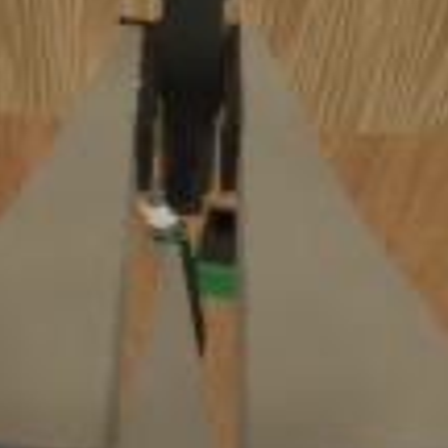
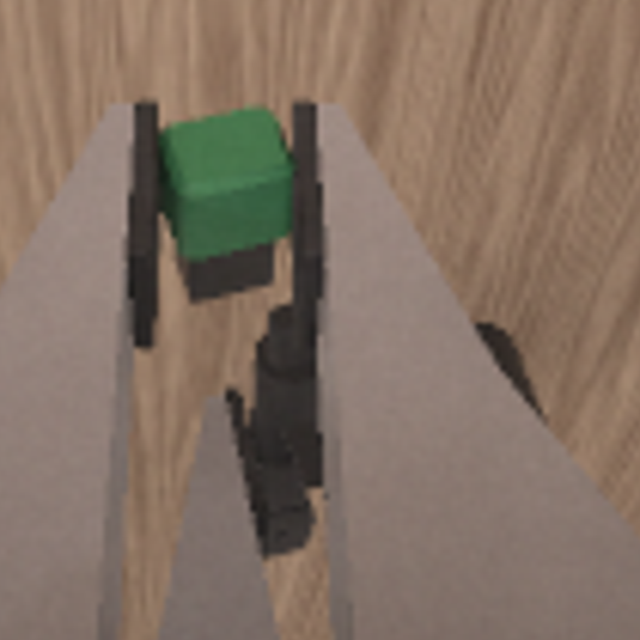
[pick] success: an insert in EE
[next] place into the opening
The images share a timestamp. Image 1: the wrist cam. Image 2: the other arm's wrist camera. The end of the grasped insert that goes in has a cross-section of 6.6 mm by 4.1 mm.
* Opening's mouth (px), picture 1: (231, 222)
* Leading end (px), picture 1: (185, 208)
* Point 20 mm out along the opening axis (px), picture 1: (237, 164)
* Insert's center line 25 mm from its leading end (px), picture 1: (188, 127)
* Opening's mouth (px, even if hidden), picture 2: (223, 271)
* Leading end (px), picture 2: (297, 313)
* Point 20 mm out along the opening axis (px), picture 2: (220, 356)
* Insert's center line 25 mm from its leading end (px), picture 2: (287, 408)
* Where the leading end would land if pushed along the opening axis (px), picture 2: (300, 275)
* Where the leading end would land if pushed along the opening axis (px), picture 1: (184, 230)
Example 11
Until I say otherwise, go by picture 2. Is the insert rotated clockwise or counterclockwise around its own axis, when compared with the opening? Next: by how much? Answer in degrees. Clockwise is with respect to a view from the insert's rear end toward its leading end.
Hard to tell from this view: somewhere between 18° clockwise and 14° counterclockwise. A closer look or another angle would help.
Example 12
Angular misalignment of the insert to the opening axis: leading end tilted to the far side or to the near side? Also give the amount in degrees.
0°
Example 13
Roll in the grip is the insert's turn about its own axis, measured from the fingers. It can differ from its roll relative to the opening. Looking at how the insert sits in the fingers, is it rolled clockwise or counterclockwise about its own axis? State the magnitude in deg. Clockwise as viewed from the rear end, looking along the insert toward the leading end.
Unclear from this view: probably between 30° clockwise and 2° counterclockwise. I'd look again from closer, or from another side.
